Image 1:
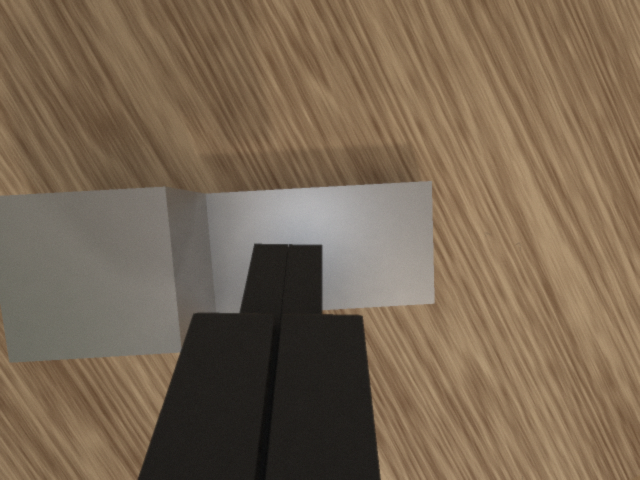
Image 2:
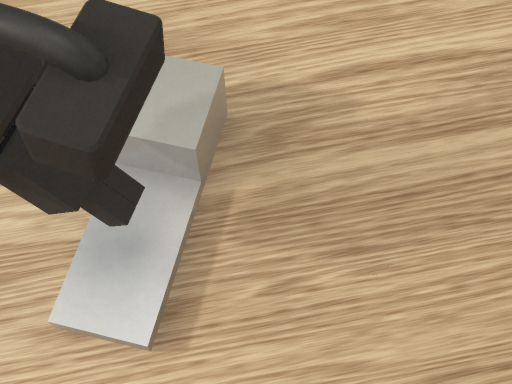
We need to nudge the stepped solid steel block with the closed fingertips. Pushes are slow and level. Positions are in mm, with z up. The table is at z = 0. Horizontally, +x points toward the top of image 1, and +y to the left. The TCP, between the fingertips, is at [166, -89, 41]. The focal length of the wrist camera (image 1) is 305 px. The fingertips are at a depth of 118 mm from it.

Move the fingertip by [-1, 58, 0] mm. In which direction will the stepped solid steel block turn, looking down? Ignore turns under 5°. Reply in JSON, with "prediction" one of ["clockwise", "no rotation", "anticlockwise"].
{"prediction": "no rotation"}

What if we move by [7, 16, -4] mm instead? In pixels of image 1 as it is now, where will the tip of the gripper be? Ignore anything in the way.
[250, 240]

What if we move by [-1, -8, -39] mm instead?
[311, 249]
